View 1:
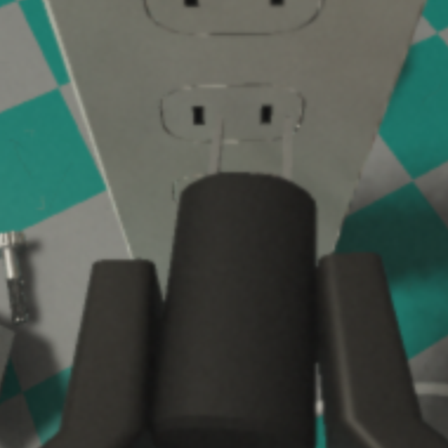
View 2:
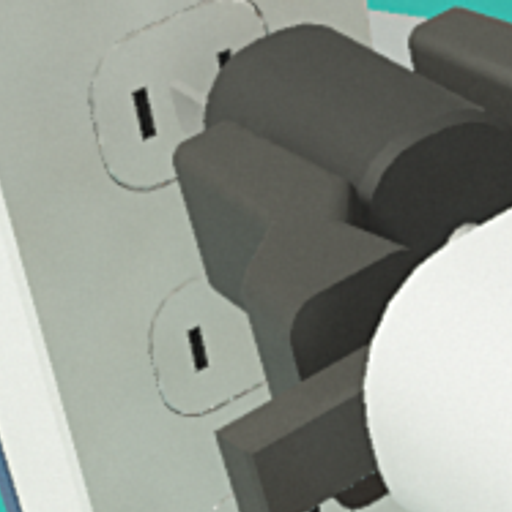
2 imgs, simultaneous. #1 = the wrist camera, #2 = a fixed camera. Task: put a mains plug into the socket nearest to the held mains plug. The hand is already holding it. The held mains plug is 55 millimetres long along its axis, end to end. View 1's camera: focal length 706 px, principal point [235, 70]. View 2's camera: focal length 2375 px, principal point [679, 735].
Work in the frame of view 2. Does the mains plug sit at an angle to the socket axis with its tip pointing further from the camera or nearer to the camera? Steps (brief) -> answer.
Tip at [222, 84]
50 mm back along its center line: [431, 210]
If it were straight, that would be at [474, 241]
The difference has a component of 48.5 px nearer to the camera
At about 6.21 px/mm, that's 48.5 / 6.21 = 7.8 mm
Its back end leans asin(7.8 / 50) = 9° that way, so its tip points further from the camera
=> Further
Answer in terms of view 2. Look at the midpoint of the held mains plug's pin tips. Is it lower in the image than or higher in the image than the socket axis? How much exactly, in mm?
3.4 mm higher
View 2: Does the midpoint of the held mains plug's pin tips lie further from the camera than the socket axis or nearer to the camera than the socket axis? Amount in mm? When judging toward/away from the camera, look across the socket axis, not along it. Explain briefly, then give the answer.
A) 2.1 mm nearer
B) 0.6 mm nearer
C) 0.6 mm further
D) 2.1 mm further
View 2: tip at [222, 84], socket at [186, 94]
View 1: tip at [253, 124], socket at [232, 115]
Let g be the gap along the axis, d the offset away from view 2's camera, and s the offset downward in view 2
s ≈ -3.4 mm
In view 2 it looks 3.1 mm out along the axis: 0.64 g + 0.77 d + 0.01 s = 3.1
In view 1 it looks 1.8 mm out along the axis: 0.87 g + 0.38 d + 0.32 s = 1.8
Solving: g = 2.4 mm, d = 2.1 mm
=> D
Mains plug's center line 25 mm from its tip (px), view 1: [245, 248]
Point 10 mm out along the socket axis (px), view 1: [233, 163]
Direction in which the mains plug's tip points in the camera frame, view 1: [0.07, -0.76, 0.65]
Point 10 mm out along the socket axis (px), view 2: [232, 123]
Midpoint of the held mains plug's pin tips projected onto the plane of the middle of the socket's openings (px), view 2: [211, 78]
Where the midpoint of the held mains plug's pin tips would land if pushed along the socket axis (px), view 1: [253, 113]
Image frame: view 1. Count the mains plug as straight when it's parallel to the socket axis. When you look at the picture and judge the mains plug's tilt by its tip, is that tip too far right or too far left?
The tip is too far right.
